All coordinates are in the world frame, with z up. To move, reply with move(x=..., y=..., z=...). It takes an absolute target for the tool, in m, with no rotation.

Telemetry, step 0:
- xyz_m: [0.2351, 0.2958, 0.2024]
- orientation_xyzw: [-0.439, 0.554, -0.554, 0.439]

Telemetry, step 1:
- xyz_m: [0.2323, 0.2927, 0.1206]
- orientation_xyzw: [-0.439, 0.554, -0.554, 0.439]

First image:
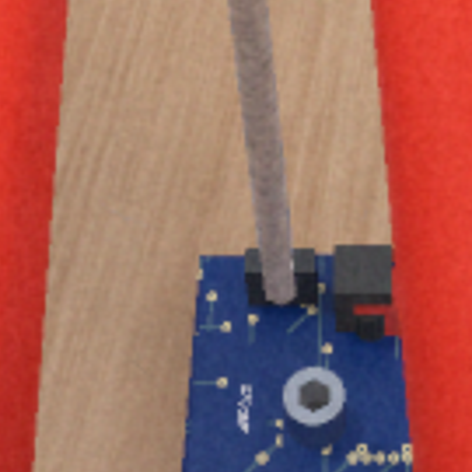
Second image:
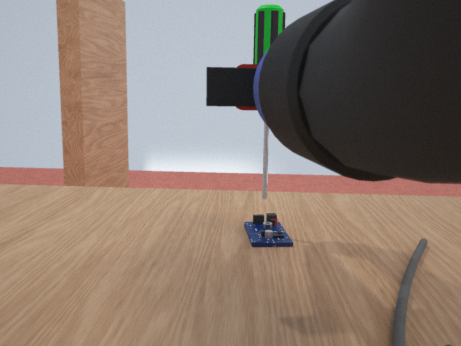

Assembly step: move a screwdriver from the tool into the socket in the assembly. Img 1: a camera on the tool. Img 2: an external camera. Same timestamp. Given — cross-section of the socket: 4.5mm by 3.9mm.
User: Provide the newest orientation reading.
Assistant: [-0.439, 0.554, -0.554, 0.439]

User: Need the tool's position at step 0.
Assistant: [0.2351, 0.2958, 0.2024]
